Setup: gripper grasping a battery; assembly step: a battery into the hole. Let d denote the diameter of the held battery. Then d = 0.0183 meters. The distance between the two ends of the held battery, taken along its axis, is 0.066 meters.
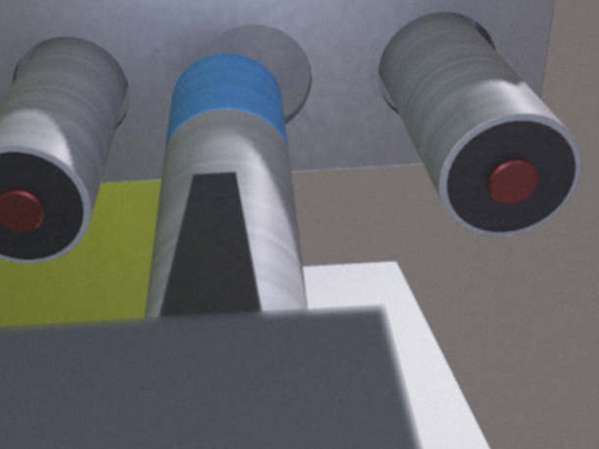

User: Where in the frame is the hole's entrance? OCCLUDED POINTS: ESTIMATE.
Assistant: [253, 81]
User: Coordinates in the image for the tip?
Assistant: [226, 103]
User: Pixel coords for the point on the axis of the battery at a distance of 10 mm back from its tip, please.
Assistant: [226, 134]
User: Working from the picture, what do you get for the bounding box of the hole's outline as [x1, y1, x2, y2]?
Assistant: [194, 24, 311, 134]
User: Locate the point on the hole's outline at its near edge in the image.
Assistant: [250, 24]
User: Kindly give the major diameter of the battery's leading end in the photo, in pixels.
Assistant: 111 px
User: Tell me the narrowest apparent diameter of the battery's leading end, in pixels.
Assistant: 97 px
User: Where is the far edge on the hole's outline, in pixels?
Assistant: [255, 134]
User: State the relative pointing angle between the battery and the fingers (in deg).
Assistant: 1°
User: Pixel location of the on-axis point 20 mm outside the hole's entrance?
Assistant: [257, 130]
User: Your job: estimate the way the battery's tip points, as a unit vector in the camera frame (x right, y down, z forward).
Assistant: [0.00, -0.56, 0.83]
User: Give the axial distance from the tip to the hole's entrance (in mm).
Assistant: 8.8 mm
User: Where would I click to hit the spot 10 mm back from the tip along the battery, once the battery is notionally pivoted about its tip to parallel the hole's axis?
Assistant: [227, 128]
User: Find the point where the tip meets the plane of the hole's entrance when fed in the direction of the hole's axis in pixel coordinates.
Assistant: [226, 83]
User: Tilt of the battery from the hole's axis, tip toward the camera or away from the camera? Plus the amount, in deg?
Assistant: toward, 5°
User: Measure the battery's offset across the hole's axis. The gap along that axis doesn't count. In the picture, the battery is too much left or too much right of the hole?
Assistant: Too much left
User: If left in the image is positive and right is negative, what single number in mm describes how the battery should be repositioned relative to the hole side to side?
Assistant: -4.6 mm
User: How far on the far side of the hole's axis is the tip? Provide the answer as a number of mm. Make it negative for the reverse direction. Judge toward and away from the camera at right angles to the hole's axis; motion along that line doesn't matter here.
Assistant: 0.0
